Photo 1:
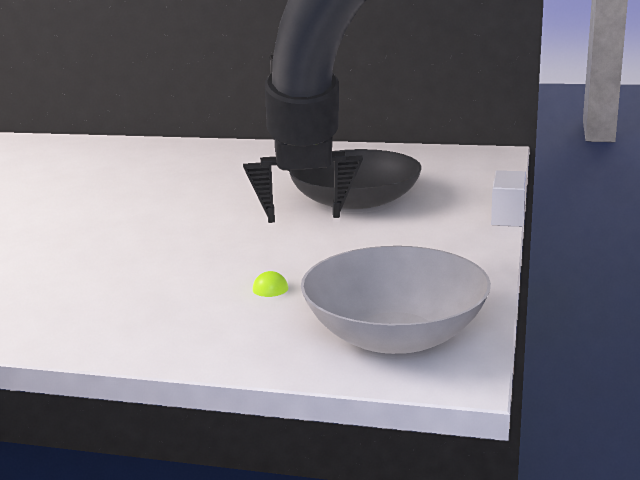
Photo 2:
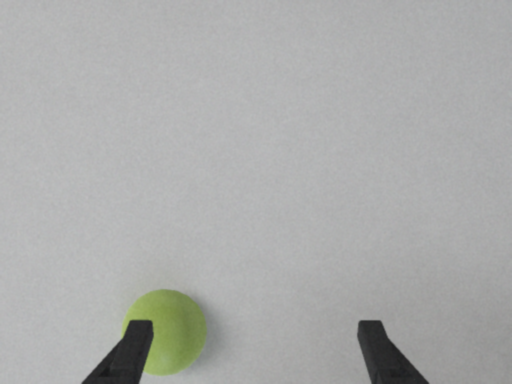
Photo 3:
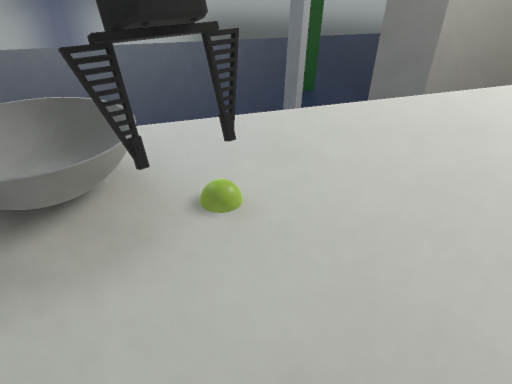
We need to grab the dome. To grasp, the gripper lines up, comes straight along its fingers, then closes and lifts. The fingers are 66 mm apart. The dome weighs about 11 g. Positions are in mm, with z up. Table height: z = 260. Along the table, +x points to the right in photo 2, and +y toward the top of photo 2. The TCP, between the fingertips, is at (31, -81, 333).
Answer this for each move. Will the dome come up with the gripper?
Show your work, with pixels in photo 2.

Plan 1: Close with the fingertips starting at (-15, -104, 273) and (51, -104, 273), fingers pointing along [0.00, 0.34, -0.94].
Open fingertips: (154, 336) and (299, 336)
Their height above the table: 13 mm
Way in: a finger hits the dome at (149, 353).
Answer: No
